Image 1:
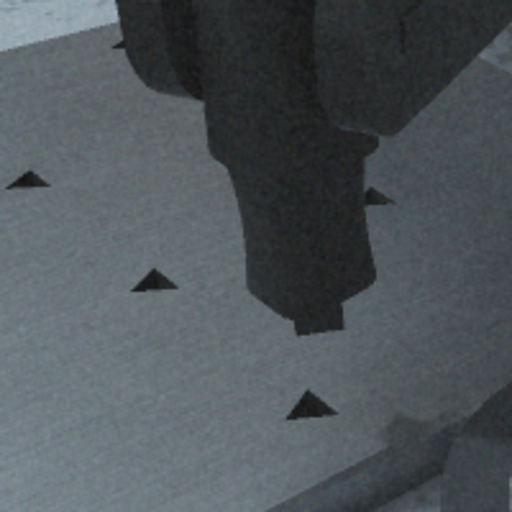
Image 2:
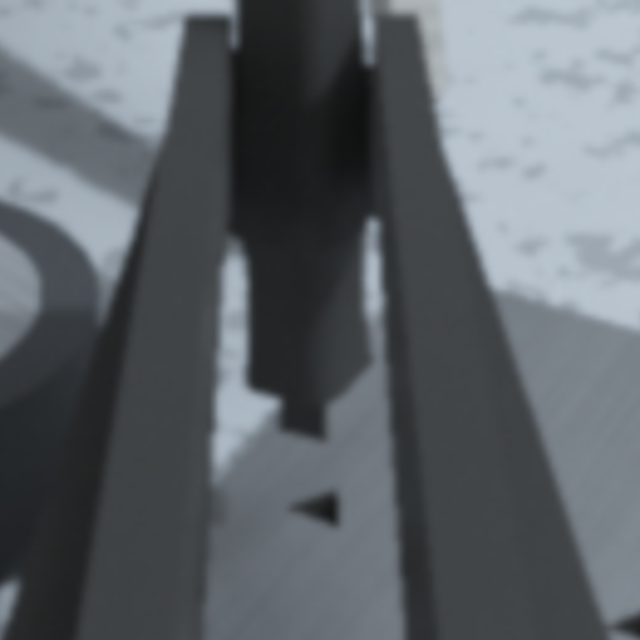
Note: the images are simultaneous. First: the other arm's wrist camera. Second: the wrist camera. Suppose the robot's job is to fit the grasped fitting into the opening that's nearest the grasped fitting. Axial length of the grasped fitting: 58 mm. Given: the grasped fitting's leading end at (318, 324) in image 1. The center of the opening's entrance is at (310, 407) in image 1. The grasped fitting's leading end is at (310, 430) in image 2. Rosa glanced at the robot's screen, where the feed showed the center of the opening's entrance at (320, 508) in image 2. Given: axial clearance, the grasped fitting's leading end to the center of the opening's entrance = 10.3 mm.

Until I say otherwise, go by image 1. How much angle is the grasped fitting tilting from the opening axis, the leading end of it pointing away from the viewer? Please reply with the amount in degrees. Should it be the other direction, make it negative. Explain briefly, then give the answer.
Leading end at (318, 324)
30 mm back along its center line: (283, 59)
If it were straight, that would be at (289, 41)
The difference has a component of 15.4 px toward the viewer
At about 4.6 px/mm, that's 15.4 / 4.6 = 3.3 mm
Its rear end leans asin(3.3 / 30) = 6° that way, so its leading end points away from the viewer
Answer: 6

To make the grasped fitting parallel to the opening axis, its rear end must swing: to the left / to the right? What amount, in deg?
right, 1°

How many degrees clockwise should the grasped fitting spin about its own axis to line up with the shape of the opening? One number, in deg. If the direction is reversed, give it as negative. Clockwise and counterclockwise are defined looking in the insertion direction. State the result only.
3
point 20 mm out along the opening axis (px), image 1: (292, 251)
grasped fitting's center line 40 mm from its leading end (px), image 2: (299, 32)
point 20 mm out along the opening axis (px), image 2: (321, 330)
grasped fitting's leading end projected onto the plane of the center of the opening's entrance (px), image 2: (310, 520)
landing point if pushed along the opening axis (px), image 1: (325, 400)
